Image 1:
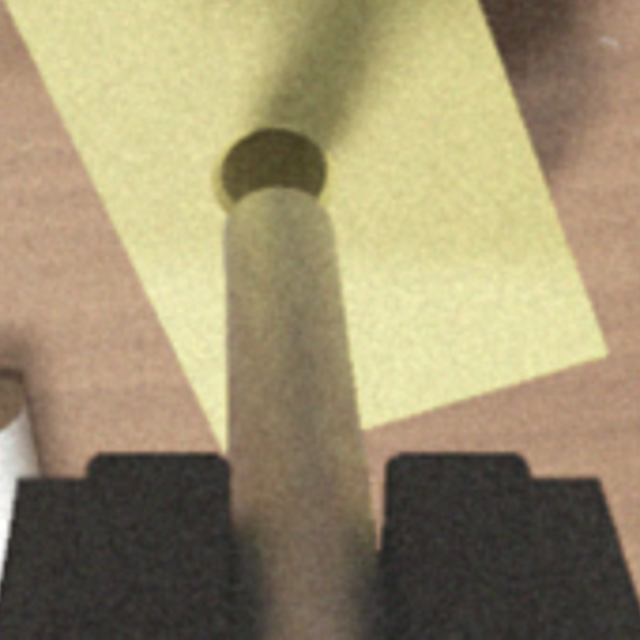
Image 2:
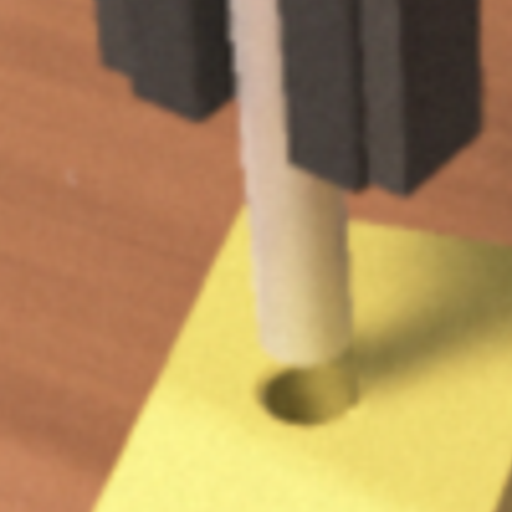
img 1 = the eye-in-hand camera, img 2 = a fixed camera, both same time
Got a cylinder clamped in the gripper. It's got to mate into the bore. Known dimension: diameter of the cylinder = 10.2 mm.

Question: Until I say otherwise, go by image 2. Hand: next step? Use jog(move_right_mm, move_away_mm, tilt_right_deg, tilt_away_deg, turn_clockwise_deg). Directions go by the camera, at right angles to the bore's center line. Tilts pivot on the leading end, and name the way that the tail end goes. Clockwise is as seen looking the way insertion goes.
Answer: jog(0.0, 0.1, 0, 2, 0)
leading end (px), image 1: (278, 234)
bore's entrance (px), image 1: (274, 179)
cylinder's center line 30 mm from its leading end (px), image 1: (301, 526)
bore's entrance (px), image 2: (309, 388)
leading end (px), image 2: (306, 332)
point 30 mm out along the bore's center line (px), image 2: (295, 167)
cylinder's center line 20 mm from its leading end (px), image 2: (296, 187)
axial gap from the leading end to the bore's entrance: 8.0 mm
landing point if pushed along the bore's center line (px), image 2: (310, 389)
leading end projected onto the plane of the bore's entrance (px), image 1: (275, 180)
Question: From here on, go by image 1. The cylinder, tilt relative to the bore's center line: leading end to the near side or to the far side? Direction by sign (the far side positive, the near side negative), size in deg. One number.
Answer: -1
